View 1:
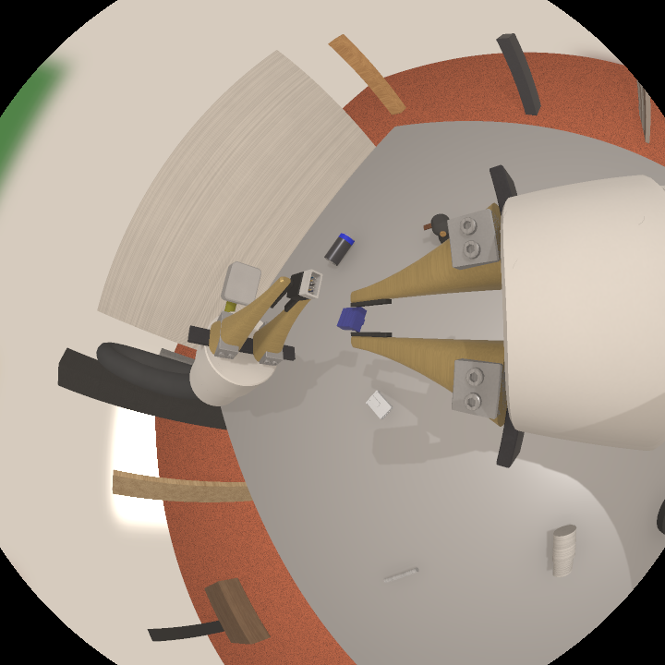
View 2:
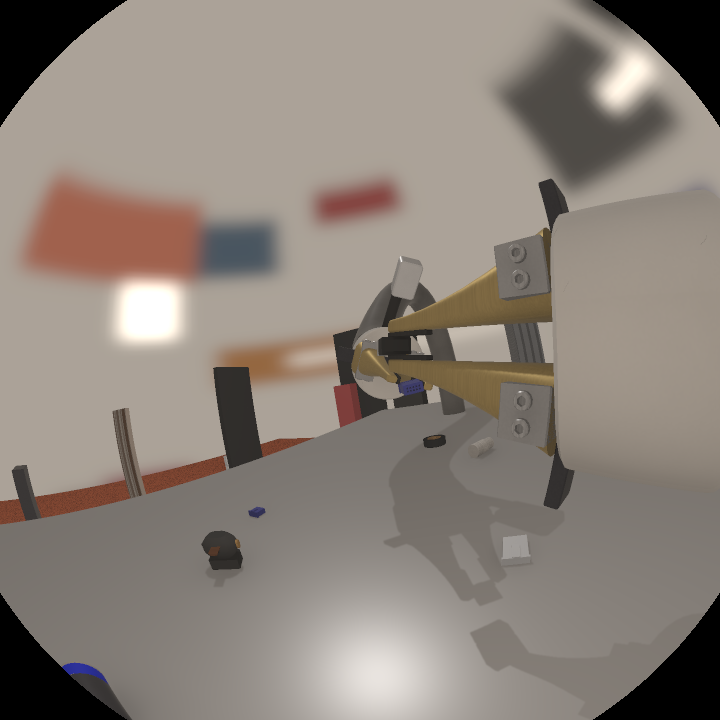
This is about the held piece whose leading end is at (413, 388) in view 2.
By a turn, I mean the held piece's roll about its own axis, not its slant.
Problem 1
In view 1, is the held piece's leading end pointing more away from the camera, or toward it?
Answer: Away
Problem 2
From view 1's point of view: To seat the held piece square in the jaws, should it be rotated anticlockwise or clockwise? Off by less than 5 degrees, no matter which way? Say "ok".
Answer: Anticlockwise
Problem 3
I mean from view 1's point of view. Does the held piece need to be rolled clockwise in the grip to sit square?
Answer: No
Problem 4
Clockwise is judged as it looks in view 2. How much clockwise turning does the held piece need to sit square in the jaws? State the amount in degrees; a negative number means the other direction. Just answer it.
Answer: 25
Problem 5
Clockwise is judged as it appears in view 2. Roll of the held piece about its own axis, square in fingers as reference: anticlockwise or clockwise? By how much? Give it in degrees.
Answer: Anticlockwise, 25 degrees
